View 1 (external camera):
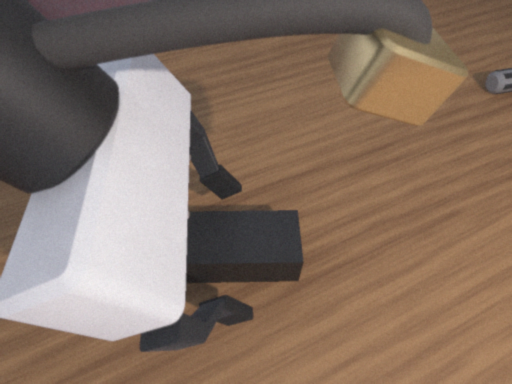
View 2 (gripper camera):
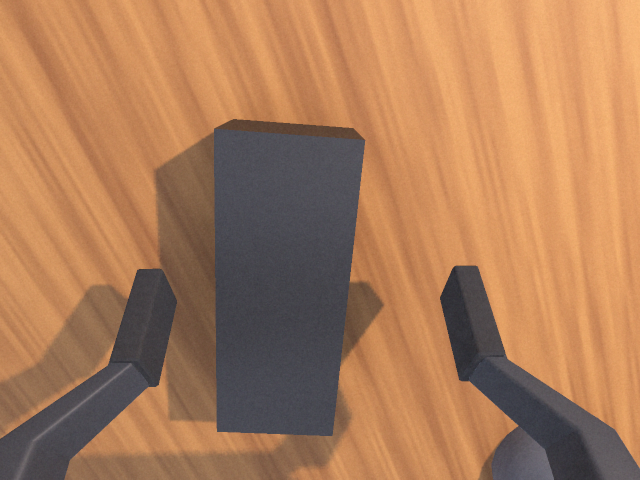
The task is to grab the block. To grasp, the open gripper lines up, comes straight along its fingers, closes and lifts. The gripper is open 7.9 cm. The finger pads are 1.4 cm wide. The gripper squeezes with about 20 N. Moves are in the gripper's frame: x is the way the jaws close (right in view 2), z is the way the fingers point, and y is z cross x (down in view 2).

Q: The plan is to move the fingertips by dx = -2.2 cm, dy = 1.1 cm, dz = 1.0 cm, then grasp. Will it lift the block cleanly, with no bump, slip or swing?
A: Yes.

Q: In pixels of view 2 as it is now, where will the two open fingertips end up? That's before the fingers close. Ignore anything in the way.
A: (114, 280) and (362, 277)

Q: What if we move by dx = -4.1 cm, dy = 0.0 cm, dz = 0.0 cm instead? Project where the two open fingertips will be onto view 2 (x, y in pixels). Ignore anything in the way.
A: (23, 287) and (303, 283)

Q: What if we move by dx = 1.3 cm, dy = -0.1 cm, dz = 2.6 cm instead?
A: (225, 216) and (467, 214)

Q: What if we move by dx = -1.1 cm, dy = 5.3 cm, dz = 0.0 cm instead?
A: (176, 363) and (382, 359)
